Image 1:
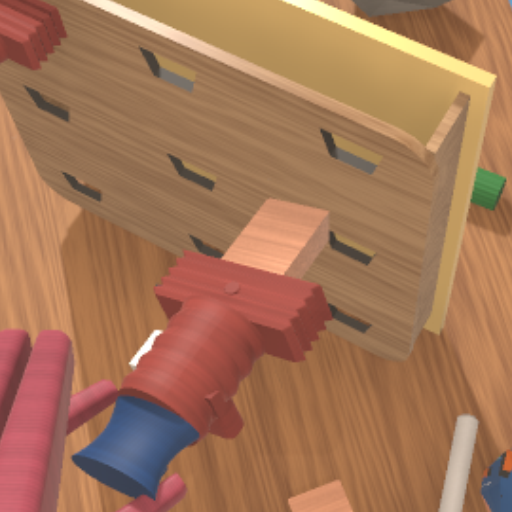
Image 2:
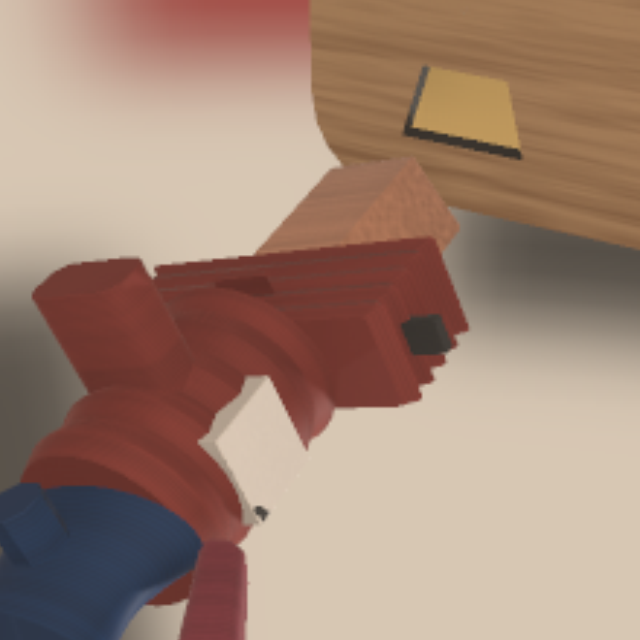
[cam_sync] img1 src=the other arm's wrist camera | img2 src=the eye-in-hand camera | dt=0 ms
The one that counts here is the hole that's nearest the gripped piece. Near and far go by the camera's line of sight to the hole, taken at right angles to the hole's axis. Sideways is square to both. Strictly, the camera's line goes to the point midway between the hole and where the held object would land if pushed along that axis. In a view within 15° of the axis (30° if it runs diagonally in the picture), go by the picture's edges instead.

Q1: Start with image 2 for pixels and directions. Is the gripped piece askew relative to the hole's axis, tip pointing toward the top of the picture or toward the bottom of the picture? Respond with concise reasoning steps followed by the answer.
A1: Tip at (387, 196)
50 mm back along its center line: (185, 441)
If it were straight, that would be at (174, 386)
The difference has a component of 49.4 px toward the bottom of the picture
At about 9.86 px/mm, that's 49.4 / 9.86 = 5.0 mm
Its back end leans asin(5.0 / 50) = 6° that way, so its tip points toward the top of the picture
So: Up

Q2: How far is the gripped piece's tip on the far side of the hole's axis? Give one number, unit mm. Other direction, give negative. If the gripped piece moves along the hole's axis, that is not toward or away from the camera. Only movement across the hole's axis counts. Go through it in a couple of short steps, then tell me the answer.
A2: Image 2: tip at (387, 196), hole at (462, 111)
Image 1: tip at (304, 218), hole at (350, 153)
Let g be the gap along the axis, d the offset away from image 2's camera, and s the offset downward in image 2
s ≈ 1.9 mm
In image 2 it looks 13.9 mm out along the axis: 0.51 g + 0.86 d - 0.01 s = 13.9
In image 1 it looks 19.5 mm out along the axis: 0.87 g - 0.45 d - 0.21 s = 19.5
Solving: g = 23.9 mm, d = 2.0 mm
So: 2.0

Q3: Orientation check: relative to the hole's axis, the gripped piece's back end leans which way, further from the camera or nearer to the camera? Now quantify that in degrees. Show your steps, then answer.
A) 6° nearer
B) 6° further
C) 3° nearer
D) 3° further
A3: If it were straight, the gripped piece would be seen about 35° from end-on
It's seen about 41° from end-on
Its back end leans 41 - 35 = 6° further from the camera, so its tip points nearer to the camera
So: B

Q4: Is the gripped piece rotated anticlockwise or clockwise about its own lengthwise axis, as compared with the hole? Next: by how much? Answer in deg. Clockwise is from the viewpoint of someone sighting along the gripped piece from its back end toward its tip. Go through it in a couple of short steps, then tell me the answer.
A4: Across its tip, its midline runs from (373, 161) to (401, 230)
Matched to the hole, that would run from (385, 162) to (389, 229)
So it's rolled about 20° anticlockwise
So: Anticlockwise, 20°
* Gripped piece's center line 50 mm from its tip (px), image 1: (193, 368)
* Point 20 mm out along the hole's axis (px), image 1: (312, 212)
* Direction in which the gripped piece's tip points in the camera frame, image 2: [0.40, -0.67, 0.62]
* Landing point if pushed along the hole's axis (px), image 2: (462, 130)
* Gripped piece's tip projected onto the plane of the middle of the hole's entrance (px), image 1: (350, 147)

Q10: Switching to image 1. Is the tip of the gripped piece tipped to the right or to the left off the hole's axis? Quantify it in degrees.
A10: Right, 3°

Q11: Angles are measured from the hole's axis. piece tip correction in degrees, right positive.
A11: -3
